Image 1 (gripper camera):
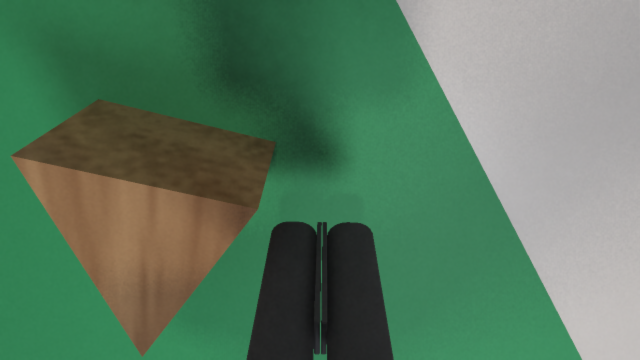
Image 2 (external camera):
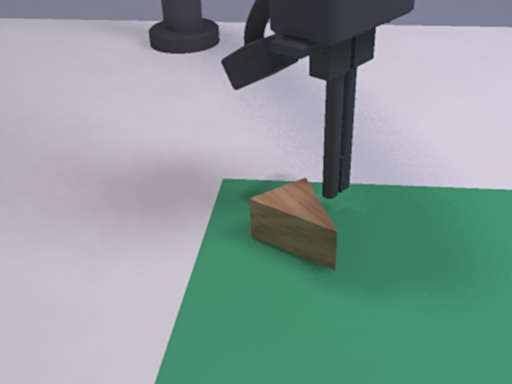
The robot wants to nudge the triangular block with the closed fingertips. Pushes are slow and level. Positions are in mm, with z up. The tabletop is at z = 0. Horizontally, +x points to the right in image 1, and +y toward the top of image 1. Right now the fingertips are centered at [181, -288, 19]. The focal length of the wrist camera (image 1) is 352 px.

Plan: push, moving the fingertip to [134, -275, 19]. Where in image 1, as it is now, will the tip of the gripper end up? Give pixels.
[118, 191]

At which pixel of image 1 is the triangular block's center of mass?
[166, 215]

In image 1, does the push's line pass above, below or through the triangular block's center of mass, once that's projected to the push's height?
Above it

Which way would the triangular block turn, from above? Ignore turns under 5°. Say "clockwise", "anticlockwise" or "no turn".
anticlockwise
